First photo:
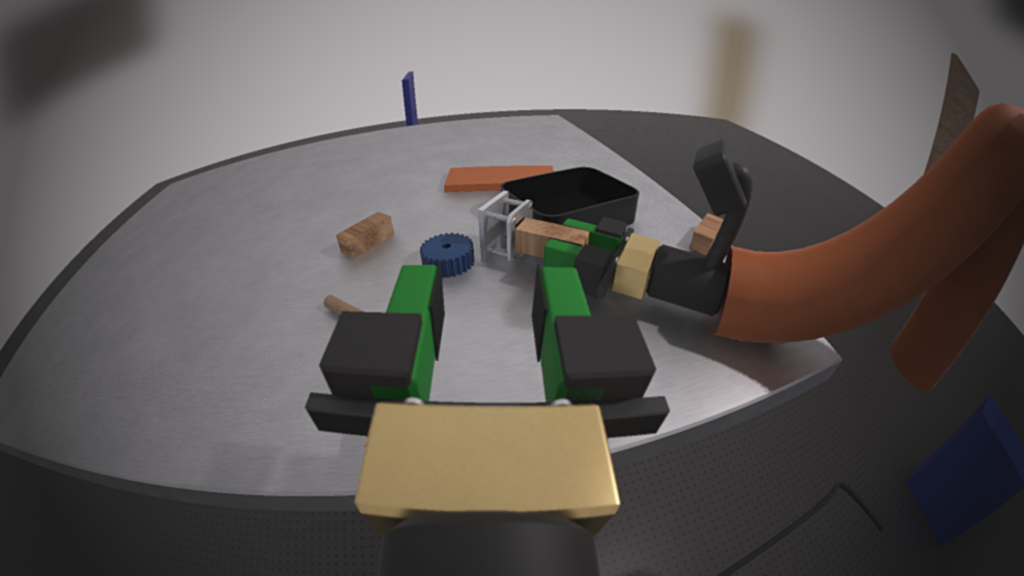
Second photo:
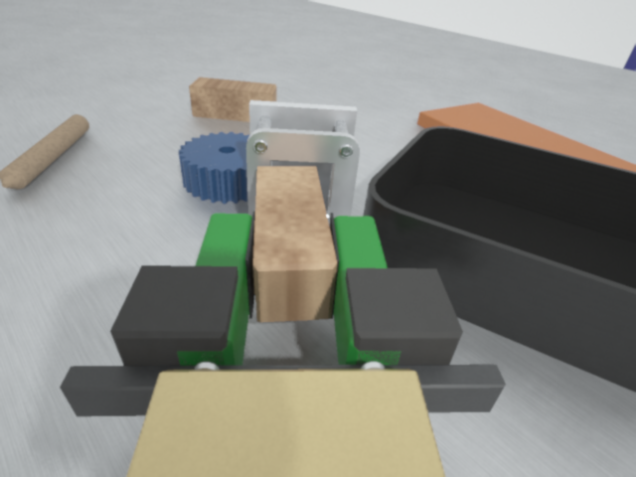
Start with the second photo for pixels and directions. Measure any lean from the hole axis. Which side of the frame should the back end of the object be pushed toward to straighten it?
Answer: Left
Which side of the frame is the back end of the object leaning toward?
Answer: Right
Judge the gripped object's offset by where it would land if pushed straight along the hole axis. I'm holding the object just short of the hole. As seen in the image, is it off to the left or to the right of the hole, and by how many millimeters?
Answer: To the left, 5.7 mm
